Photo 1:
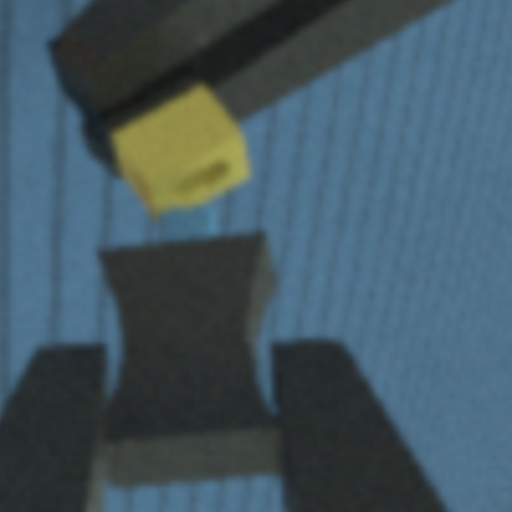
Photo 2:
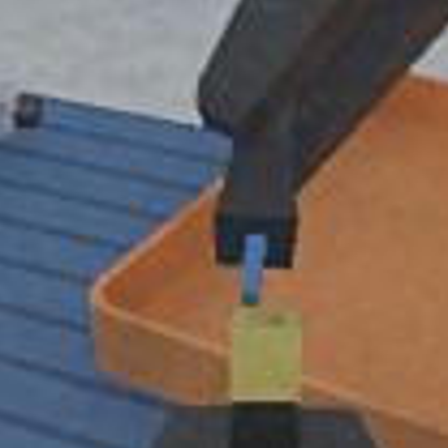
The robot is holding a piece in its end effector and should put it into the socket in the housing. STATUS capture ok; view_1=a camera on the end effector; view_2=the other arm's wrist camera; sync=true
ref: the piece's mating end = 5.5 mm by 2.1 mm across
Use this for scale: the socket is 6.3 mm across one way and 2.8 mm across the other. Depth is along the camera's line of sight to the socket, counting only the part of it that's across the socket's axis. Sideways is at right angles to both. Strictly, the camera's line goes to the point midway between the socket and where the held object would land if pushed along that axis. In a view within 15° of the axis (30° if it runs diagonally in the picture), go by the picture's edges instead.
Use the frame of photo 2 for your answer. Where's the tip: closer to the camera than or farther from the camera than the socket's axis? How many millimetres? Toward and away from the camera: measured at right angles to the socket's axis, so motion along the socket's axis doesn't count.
2.7 mm farther

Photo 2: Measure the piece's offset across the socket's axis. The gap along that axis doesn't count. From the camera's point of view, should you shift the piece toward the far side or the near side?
The near side

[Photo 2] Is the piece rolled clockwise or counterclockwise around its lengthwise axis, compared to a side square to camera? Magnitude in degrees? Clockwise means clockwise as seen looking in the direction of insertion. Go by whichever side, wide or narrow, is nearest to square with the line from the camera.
Hard to tell from this view: somewhere between 15° clockwise and 24° counterclockwise. A closer look or another angle would help.

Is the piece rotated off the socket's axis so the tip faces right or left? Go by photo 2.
left

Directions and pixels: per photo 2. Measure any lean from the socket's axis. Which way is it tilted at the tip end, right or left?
left

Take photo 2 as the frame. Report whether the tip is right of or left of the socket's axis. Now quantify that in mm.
1.6 mm left

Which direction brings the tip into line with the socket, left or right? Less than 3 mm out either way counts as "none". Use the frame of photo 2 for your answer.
none

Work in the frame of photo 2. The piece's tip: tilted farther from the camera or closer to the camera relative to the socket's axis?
closer

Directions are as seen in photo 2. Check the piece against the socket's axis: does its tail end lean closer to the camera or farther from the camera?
farther
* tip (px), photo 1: (186, 212)
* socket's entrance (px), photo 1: (201, 180)
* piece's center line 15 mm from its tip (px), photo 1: (189, 342)
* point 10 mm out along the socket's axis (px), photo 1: (255, 251)
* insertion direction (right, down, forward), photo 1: [-0.51, -0.61, 0.61]
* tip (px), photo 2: (250, 300)
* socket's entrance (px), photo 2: (265, 318)
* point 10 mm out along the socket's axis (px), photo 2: (266, 223)
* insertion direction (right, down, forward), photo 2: [-0.01, 1.00, 0.09]
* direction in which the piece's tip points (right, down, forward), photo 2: [-0.06, 0.91, -0.41]
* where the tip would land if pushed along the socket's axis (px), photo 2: (250, 313)
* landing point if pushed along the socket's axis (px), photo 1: (179, 203)
